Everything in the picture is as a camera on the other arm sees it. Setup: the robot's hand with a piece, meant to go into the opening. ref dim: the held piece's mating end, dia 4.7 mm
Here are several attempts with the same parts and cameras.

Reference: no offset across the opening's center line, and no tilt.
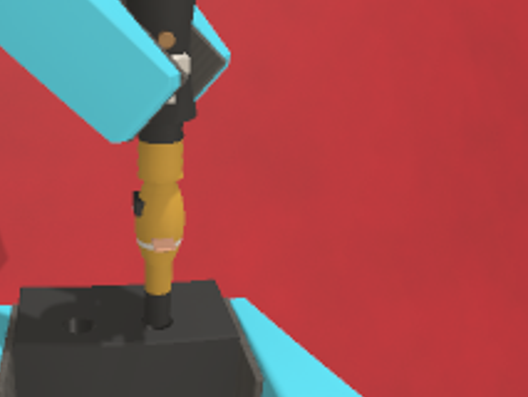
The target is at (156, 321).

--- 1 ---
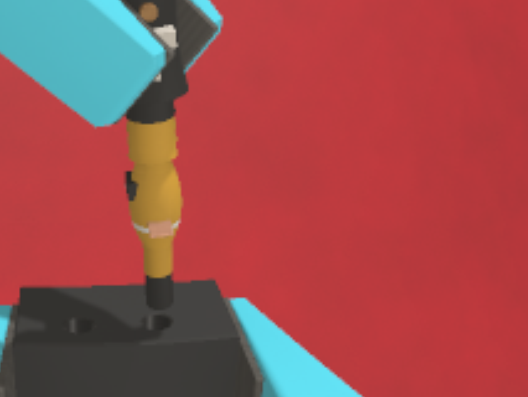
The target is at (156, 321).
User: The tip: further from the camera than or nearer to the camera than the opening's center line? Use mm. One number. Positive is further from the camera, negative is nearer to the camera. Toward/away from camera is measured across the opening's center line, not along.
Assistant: -3.7

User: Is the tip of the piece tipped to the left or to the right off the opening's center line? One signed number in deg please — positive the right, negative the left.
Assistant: 3
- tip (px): (159, 302)
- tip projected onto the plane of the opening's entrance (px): (158, 332)
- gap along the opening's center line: 6.4 mm

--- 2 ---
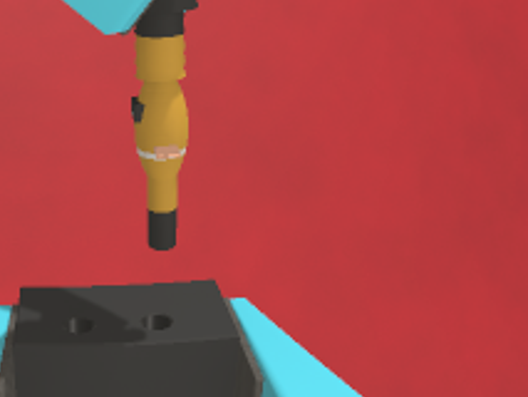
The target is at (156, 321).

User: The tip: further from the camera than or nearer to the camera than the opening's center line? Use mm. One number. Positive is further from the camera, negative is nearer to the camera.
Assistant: -4.8

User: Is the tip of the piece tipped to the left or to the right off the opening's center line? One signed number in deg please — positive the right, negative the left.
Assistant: 1
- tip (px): (162, 244)
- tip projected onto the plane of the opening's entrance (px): (159, 335)
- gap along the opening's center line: 18.5 mm

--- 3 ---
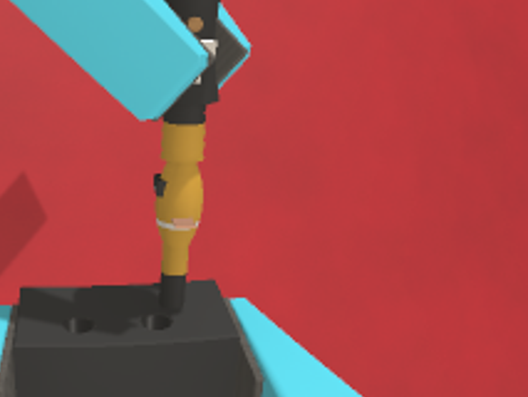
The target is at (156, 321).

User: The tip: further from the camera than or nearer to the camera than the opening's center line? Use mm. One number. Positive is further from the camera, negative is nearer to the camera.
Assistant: 4.4

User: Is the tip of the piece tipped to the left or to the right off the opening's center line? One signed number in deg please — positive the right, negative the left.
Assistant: -2
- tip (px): (171, 304)
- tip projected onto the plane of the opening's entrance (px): (170, 309)
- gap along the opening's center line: 1.2 mm

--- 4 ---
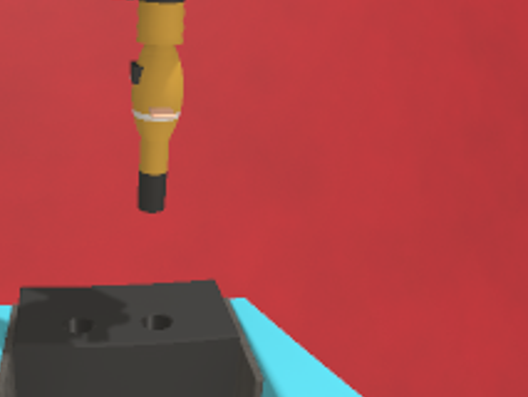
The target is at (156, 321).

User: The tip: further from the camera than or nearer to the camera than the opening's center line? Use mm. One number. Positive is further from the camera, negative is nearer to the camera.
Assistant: 0.8

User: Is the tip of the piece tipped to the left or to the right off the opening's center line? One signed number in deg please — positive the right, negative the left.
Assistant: -3
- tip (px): (150, 207)
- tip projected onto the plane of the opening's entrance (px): (148, 319)
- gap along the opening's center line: 22.8 mm

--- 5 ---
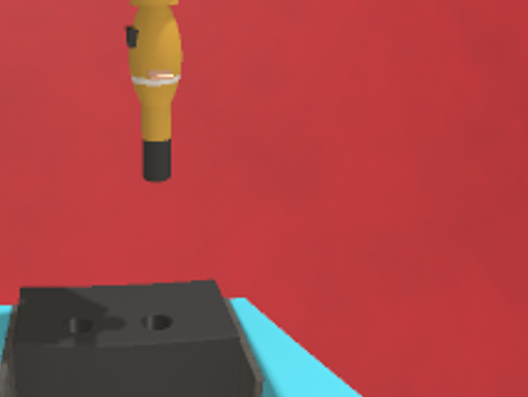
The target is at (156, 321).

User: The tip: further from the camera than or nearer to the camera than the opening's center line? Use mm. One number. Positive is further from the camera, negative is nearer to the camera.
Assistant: -1.0

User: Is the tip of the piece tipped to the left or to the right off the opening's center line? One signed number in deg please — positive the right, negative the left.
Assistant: 1
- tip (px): (156, 177)
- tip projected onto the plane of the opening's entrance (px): (153, 324)
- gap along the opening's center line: 29.2 mm

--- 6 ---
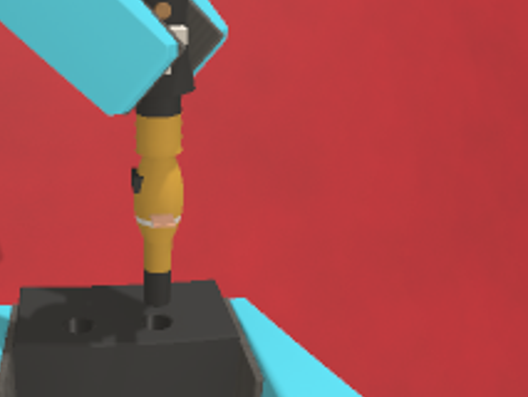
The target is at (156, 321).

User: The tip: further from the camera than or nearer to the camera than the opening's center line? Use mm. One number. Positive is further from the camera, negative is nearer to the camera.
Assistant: -0.2

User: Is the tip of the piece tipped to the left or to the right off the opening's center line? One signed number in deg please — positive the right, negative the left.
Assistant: 0
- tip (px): (157, 300)
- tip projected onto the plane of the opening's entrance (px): (156, 322)
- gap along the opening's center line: 4.7 mm

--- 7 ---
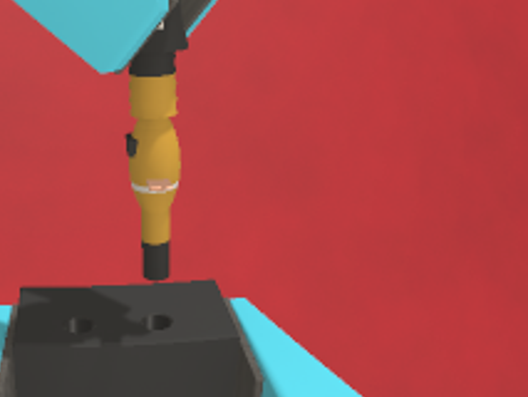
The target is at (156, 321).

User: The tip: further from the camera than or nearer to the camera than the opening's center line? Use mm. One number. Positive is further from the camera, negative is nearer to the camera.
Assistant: -2.7

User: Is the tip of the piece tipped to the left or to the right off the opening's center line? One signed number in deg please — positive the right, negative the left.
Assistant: 2
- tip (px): (156, 275)
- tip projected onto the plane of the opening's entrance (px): (154, 329)
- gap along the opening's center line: 11.4 mm
